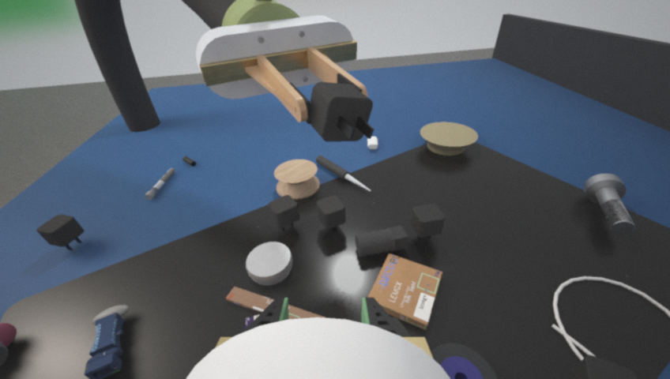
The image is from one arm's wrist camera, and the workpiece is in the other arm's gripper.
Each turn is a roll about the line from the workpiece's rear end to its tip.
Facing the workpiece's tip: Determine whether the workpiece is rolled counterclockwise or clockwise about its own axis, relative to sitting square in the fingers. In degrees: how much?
clockwise, 15 degrees
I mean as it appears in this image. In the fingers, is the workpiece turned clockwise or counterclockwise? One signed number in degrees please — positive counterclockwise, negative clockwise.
-15
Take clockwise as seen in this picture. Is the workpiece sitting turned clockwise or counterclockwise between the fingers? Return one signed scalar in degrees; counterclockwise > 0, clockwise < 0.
-15
